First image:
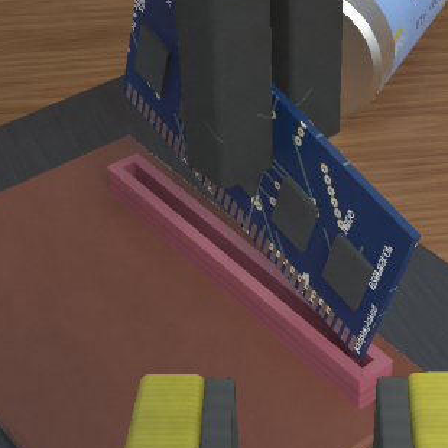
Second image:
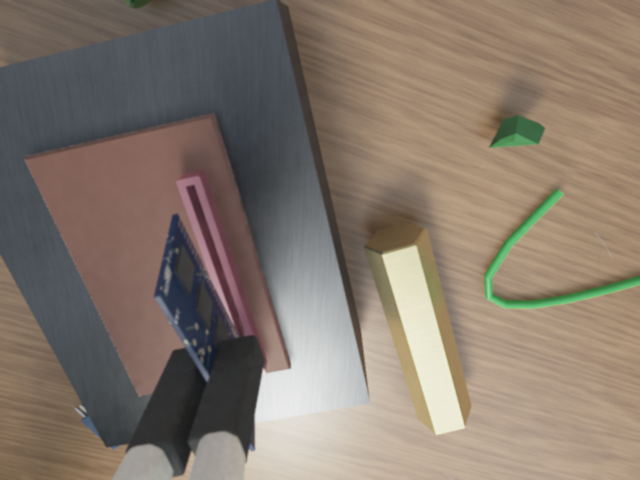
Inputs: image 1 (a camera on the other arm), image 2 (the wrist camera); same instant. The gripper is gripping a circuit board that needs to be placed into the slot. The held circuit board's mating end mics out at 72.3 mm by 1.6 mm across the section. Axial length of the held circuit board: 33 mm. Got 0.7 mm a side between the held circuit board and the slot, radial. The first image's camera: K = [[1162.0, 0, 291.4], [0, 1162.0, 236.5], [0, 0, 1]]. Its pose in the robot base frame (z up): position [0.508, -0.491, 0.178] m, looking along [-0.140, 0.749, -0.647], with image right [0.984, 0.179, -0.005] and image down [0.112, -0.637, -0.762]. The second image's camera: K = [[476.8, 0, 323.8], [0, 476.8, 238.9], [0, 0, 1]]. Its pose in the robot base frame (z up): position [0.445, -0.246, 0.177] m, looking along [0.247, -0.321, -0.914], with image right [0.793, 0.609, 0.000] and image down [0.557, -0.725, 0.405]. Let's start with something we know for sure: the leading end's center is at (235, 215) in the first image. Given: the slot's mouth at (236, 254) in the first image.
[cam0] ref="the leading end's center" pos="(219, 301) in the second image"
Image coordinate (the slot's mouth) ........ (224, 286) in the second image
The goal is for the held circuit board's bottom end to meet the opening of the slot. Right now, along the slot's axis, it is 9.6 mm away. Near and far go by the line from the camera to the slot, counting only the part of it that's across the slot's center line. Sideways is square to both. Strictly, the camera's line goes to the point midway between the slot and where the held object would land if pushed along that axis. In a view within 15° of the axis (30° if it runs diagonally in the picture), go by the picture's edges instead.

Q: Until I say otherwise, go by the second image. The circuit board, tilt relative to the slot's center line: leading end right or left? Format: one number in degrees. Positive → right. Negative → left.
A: -12

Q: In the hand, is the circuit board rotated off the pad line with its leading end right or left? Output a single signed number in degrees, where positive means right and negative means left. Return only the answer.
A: -4

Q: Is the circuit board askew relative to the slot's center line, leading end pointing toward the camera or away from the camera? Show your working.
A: Leading end at (219, 301)
20 mm back along its center line: (216, 350)
If it were straight, that would be at (205, 338)
The difference has a component of 9.9 px away from the camera
At about 2.83 px/mm, that's 9.9 / 2.83 = 3.5 mm
Its rear end leans asin(3.5 / 20) = 10° that way, so its leading end points toward the camera
Answer: Toward
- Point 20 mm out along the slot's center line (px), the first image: (232, 169)
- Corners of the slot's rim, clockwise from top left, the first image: (122, 168), (134, 162), (373, 359), (360, 367)
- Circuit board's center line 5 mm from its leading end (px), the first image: (240, 197)
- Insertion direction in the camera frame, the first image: [0.01, 0.76, 0.65]
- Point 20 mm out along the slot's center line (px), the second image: (212, 318)
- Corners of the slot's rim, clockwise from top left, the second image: (185, 187), (194, 185), (257, 369), (250, 370)
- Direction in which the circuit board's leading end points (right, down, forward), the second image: [-0.12, -0.61, 0.78]
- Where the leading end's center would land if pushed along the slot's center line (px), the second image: (225, 286)
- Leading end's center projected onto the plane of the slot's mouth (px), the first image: (237, 254)
